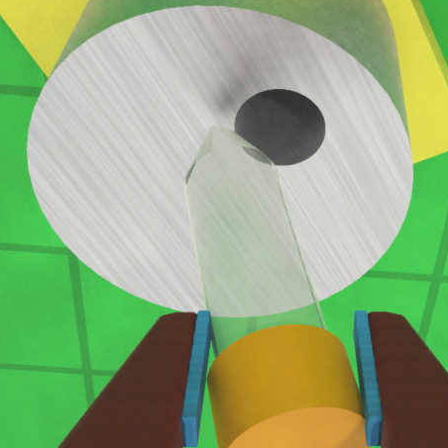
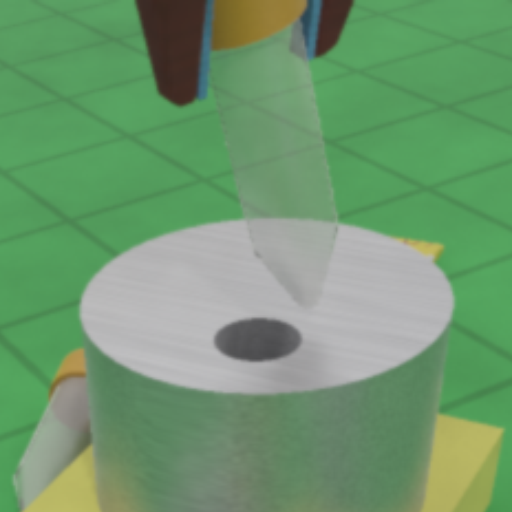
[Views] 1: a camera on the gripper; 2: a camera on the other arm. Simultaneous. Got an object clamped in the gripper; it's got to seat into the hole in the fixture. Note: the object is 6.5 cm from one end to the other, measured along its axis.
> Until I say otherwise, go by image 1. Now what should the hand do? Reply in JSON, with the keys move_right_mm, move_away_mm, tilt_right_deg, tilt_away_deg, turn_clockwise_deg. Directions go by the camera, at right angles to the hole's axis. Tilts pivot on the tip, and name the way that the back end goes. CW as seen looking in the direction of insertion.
{"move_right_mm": 10.8, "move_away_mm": 0.5, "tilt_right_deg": -14, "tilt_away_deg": -2, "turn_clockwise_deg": 0}
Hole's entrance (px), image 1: (279, 128)
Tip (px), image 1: (218, 132)
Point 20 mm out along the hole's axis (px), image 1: (274, 195)
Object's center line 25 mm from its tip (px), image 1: (242, 228)
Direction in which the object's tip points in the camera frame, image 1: [-0.22, -0.66, 0.71]
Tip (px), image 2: (309, 302)
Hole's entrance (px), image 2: (257, 339)
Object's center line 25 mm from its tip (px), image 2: (282, 181)
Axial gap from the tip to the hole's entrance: 4.8 mm
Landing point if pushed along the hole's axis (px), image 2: (307, 325)
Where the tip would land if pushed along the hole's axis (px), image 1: (221, 118)
